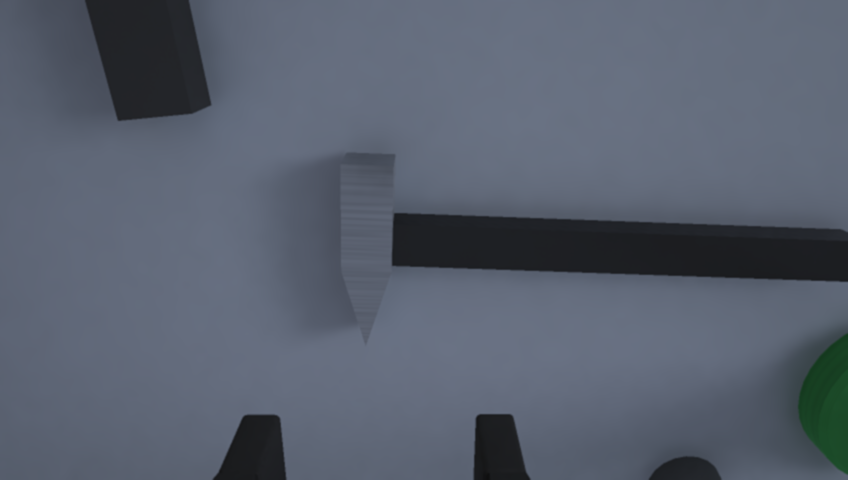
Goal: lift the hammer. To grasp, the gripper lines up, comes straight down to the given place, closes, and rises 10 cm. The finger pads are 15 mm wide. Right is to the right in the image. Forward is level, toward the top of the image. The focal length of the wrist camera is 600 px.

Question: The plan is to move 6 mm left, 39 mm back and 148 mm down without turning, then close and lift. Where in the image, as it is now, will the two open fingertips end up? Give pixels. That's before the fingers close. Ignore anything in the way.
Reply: [345, 301] and [432, 301]

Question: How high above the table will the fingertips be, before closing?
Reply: 9 mm

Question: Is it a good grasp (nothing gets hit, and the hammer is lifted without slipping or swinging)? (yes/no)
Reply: yes

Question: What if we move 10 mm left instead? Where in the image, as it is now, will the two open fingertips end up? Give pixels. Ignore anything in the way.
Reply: [237, 448] and [427, 447]
